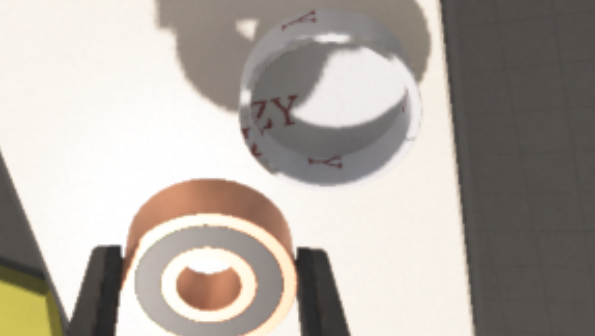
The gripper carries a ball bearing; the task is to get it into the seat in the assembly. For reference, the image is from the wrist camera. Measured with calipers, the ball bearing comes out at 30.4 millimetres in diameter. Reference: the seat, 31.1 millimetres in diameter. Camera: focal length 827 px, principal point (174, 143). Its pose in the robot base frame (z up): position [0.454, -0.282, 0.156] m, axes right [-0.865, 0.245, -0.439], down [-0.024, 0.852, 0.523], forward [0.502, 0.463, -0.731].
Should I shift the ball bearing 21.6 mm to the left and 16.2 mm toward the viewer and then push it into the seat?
Not yet. That move goes the wrong way. Swing the ball bearing's rear end 4 degrees to the left, pivoting on its leading end. Move the ball bearing 21.6 mm to the right and 16.2 mm toward the viewer. Then guide it straight in.
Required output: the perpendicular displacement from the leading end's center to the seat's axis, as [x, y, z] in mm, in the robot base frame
[-23.1, -11.1, -8.4]
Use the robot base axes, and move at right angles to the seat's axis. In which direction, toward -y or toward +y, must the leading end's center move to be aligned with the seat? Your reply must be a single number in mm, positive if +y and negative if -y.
-11.1
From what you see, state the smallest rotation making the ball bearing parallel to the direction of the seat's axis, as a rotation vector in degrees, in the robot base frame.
[1, 4, 0]
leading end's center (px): (208, 247)
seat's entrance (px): (328, 117)
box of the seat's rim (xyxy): [248, 42, 412, 184]
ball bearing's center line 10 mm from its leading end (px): (208, 282)
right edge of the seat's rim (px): (411, 119)
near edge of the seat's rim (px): (334, 42)
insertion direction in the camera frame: [0.12, -0.50, 0.86]
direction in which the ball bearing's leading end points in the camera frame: [0.04, -0.50, 0.87]
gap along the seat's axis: 21.6 mm
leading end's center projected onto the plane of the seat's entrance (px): (217, 183)
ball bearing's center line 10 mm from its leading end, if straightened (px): (204, 282)
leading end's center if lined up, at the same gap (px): (334, 177)
